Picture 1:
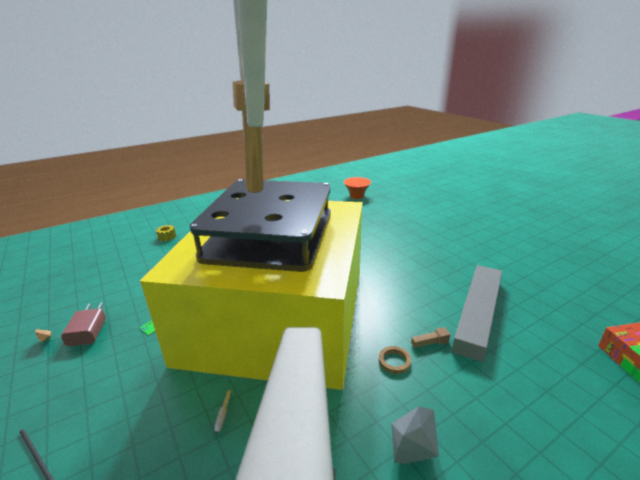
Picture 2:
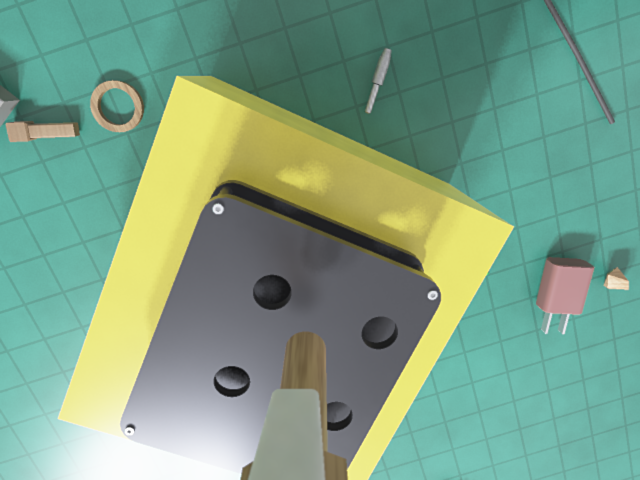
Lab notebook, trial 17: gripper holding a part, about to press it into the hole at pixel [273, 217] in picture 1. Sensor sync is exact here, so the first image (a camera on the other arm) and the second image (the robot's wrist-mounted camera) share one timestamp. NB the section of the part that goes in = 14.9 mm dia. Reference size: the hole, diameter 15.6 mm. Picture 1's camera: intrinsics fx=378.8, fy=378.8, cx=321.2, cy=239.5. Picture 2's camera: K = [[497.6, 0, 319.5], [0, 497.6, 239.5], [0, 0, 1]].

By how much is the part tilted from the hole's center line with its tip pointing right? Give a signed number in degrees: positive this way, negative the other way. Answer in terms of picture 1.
-4
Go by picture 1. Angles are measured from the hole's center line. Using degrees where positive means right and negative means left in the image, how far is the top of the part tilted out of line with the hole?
4°
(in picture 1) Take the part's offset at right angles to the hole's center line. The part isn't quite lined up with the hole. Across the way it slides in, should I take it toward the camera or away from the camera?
toward
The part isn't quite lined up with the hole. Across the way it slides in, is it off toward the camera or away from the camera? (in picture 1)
away
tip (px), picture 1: (254, 190)
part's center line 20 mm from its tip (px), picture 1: (253, 167)
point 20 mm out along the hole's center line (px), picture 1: (271, 195)
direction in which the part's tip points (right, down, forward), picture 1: [-0.05, 0.88, 0.48]
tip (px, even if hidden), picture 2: (305, 347)
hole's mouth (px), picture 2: (272, 292)
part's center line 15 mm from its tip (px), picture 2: (304, 369)
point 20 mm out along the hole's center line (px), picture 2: (270, 315)
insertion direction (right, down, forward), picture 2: [-0.07, -0.31, 0.95]
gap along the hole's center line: 0.0215 m
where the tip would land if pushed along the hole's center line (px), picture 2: (303, 320)
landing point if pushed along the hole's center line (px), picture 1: (257, 213)
